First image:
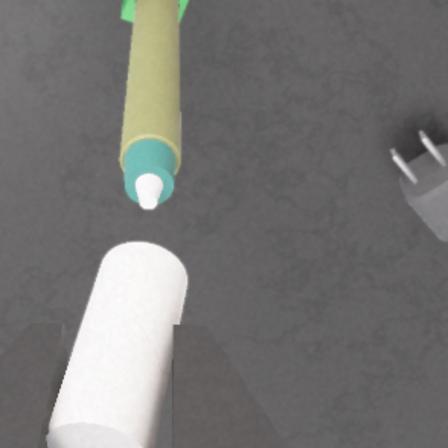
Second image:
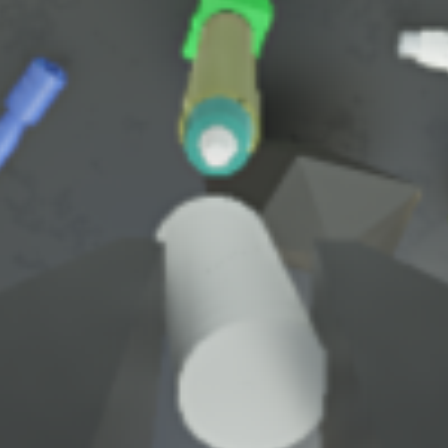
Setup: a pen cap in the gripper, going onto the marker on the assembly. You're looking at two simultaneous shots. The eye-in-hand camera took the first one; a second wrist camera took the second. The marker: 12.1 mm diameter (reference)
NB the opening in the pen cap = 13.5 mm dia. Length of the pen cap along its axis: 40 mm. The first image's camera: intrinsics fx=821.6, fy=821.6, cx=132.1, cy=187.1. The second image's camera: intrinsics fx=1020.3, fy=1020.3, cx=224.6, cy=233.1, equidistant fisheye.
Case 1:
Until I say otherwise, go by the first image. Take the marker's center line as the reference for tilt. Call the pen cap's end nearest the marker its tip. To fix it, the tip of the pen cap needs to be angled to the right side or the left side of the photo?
It needs to be angled to the left side.
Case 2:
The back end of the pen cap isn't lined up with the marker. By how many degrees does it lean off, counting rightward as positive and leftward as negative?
-8°
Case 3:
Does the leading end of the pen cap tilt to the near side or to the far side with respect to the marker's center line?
Near side
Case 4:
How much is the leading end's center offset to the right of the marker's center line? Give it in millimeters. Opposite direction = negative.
-0.2
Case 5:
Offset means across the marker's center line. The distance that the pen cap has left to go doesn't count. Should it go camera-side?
No.
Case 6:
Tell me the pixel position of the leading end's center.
[144, 275]
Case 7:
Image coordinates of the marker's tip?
[148, 202]
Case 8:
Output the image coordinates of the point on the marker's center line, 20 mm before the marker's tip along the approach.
[145, 261]
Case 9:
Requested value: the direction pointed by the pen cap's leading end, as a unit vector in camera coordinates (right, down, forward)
[0.19, -0.58, 0.79]
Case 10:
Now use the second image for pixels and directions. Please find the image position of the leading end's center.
[211, 251]
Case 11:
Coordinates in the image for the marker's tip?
[216, 155]
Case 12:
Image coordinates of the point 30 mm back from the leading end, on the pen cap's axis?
[242, 347]
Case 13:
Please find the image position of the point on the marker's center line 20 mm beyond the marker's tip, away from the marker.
[213, 195]
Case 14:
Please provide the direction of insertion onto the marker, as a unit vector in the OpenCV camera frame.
[0.02, -0.36, 0.93]
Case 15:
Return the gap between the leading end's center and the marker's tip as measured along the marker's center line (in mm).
29.8 mm
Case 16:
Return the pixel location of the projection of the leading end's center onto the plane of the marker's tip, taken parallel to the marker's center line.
[216, 184]
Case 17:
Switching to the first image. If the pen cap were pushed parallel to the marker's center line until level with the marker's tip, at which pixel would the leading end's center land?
[148, 183]
